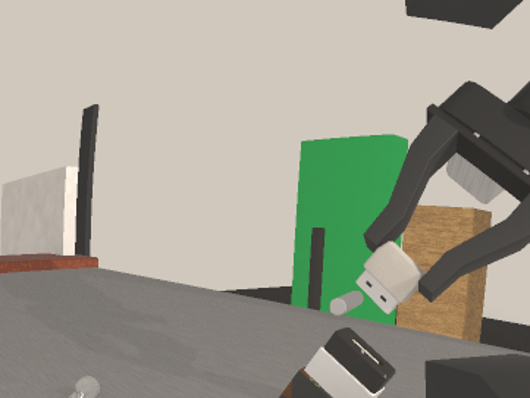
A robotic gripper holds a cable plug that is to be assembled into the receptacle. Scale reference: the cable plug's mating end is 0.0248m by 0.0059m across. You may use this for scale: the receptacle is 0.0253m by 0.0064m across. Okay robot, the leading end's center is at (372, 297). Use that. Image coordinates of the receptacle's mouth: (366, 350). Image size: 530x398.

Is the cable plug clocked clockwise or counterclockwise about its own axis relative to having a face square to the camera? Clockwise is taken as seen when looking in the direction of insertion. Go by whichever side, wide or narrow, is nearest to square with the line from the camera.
Clockwise
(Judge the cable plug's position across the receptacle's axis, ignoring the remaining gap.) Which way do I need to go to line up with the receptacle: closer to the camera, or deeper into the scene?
Deeper into the scene.
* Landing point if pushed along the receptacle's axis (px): (340, 339)
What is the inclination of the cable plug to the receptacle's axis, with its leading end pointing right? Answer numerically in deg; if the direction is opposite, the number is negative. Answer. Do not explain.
-4
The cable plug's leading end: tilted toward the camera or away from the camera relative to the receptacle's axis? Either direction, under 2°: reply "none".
none
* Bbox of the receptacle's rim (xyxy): [349, 335, 383, 365]
